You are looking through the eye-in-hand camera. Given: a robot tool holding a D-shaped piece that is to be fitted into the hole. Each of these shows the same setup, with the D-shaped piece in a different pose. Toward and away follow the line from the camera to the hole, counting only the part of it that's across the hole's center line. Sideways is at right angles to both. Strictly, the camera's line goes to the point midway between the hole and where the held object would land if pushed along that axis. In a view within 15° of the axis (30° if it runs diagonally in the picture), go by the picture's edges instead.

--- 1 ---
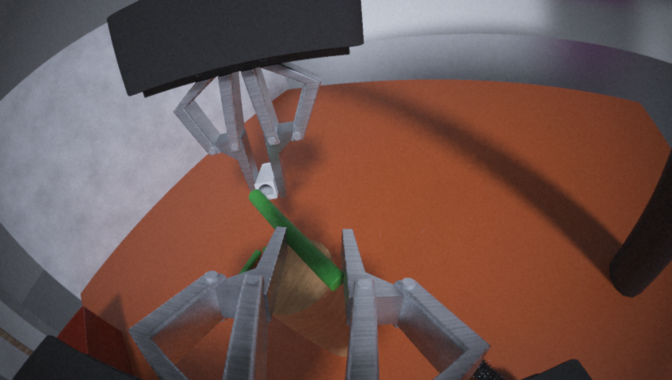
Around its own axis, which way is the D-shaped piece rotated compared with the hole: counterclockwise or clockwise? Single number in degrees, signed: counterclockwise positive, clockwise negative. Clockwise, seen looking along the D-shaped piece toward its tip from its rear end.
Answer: 6
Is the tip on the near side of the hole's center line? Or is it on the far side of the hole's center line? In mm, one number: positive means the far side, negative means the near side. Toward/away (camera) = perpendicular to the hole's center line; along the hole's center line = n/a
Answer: -2.5
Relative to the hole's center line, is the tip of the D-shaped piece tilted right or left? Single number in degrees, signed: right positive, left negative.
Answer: -33
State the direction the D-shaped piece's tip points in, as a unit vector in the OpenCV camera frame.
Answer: [-0.64, -0.44, 0.64]

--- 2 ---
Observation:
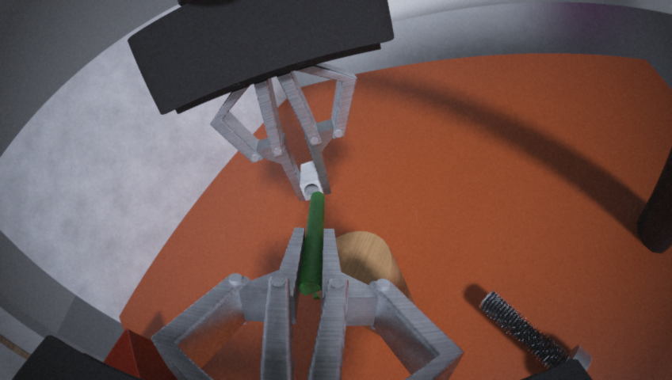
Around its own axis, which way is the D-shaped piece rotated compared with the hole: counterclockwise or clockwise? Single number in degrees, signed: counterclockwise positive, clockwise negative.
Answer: 12
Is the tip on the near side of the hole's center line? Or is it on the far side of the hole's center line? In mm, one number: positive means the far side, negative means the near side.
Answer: -0.3
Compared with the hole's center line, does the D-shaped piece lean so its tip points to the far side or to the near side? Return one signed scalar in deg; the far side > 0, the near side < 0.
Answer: 4
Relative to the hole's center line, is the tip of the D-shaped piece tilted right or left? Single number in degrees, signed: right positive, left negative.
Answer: 4
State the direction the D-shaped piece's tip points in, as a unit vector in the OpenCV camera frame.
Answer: [-0.02, -0.41, 0.91]

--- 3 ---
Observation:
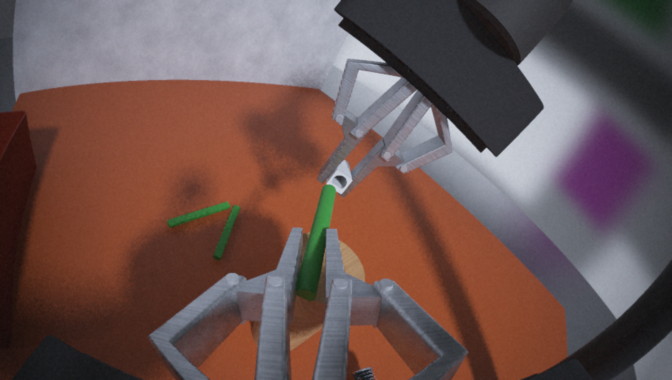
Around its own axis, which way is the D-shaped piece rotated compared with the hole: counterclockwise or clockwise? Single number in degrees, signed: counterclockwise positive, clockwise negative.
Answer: 3
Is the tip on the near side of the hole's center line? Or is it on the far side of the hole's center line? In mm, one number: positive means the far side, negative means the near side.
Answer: -0.4
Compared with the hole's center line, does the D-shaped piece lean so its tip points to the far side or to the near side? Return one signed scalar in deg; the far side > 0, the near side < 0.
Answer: -7
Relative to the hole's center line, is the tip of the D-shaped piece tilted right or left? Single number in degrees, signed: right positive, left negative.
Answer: 7
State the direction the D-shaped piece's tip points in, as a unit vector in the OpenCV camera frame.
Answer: [0.10, -0.51, 0.85]
